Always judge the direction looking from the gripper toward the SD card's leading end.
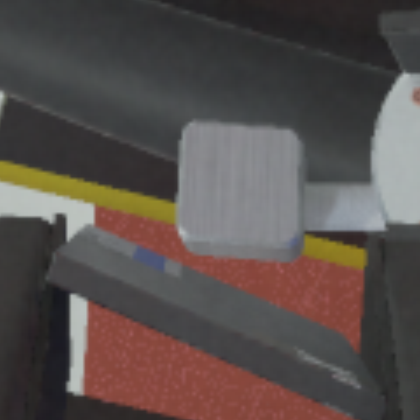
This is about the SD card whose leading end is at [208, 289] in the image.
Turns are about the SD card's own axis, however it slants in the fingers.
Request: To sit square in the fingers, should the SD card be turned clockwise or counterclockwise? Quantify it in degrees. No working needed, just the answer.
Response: 19° counterclockwise
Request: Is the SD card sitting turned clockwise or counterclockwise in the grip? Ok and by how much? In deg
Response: 19° clockwise
